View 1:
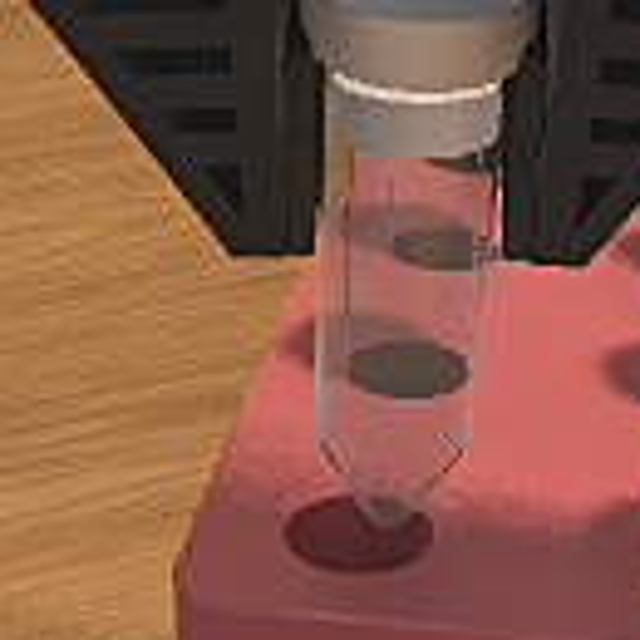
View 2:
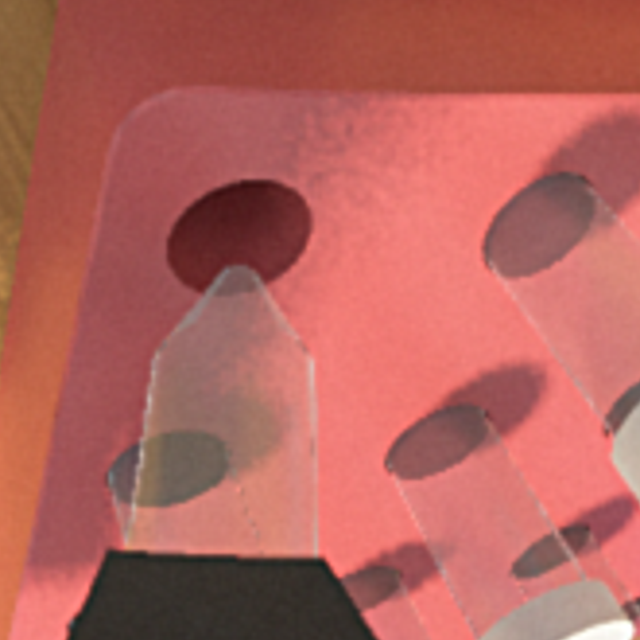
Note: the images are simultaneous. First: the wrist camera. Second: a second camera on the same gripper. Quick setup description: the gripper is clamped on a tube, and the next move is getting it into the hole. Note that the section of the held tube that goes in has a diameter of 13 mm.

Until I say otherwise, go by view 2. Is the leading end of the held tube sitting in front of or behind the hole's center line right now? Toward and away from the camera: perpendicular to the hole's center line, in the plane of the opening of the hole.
Behind

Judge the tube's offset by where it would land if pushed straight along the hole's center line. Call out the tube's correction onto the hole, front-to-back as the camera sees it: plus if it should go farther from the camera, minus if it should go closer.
-2.1 mm

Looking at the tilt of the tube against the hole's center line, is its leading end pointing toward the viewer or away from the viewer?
Away

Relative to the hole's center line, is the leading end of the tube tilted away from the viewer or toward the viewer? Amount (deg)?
Away, 6.1 deg

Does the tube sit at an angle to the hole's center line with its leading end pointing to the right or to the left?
Right

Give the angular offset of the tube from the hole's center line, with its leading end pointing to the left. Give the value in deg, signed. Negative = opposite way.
-16.9
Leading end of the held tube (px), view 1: [387, 515]
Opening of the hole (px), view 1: [358, 532]
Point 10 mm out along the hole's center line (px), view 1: [360, 439]
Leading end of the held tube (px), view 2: [238, 278]
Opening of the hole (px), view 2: [240, 239]
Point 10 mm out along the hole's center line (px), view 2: [274, 314]
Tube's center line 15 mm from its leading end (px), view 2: [231, 404]
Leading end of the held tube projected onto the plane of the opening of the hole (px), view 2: [231, 261]
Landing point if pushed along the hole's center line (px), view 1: [386, 536]

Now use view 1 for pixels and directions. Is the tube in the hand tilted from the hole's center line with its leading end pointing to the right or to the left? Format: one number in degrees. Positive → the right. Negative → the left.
-1.0

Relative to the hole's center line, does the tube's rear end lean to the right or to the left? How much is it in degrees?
Right, 1.0 deg
